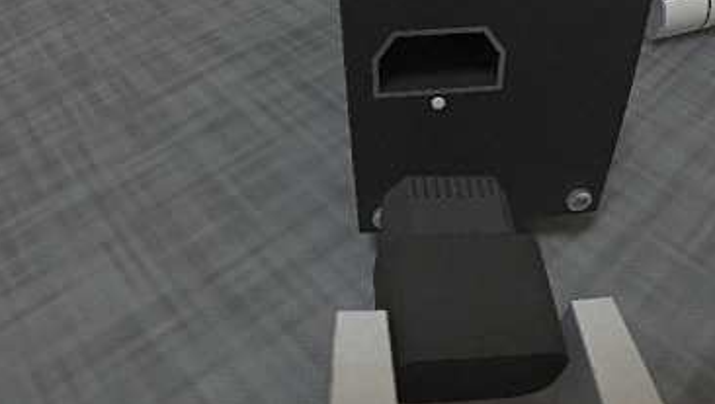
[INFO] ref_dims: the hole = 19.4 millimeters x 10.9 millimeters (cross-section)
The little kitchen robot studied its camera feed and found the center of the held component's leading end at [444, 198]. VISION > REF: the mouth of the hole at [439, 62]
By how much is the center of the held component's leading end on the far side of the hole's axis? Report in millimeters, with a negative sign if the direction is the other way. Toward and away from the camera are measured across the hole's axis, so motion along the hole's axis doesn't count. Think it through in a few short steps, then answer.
Tip at [444, 198], hole at [439, 62]
Gap along the axis ≈ 17.0 mm
Pushed straight in, it lands at [430, 123]
Its miss has a component of 58.2 px farther from the camera
Scale that way ≈ 4.66 px/mm
Offset = 58.2 / 4.66 = 12.5 mm
Answer: 12.5
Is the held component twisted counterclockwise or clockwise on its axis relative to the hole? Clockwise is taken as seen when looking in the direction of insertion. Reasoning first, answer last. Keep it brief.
Across its tip, its midline runs from [383, 197] to [504, 197]
Matched to the hole, that would run from [382, 202] to [505, 192]
So it's rolled about 7° clockwise
Answer: Clockwise
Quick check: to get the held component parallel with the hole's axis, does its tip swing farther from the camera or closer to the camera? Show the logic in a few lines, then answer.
Tip at [444, 198]
30 mm back along its center line: [475, 380]
If it were straight, that would be at [477, 375]
The difference has a component of 4.9 px farther from the camera
At about 3.3 px/mm, that's 4.9 / 3.3 = 1.5 mm
Its rear end leans asin(1.5 / 30) = 3° that way, so its tip points closer to the camera
Answer: Farther
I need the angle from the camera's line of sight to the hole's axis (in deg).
37 degrees
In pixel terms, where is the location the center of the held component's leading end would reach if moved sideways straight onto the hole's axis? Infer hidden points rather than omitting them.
[456, 135]
